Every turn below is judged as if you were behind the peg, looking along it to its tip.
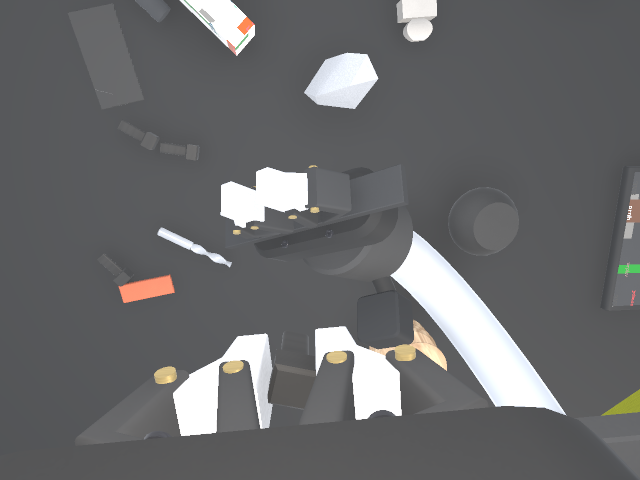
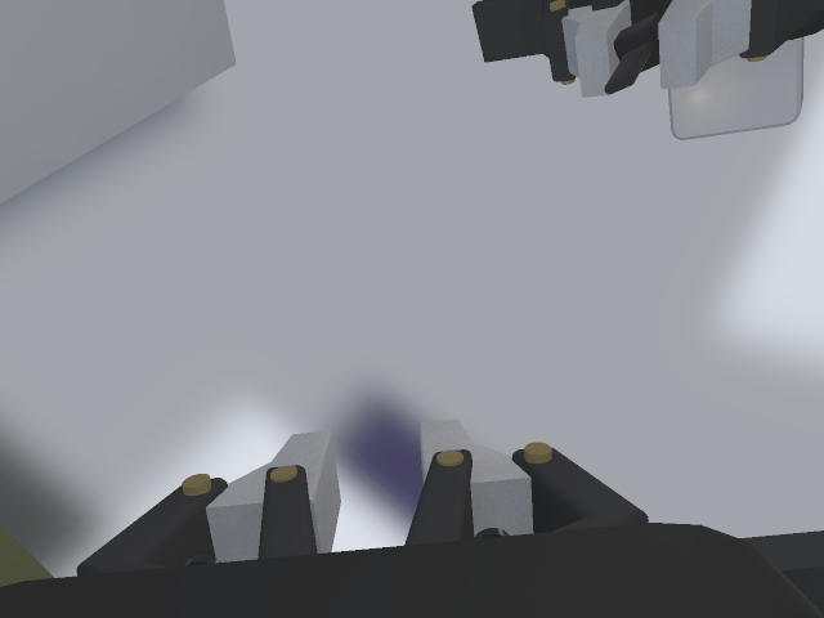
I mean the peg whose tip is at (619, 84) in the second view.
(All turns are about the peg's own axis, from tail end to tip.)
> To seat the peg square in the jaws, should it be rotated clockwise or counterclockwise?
Counterclockwise
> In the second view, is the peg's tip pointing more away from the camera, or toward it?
Toward
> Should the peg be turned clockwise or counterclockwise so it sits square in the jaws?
Counterclockwise
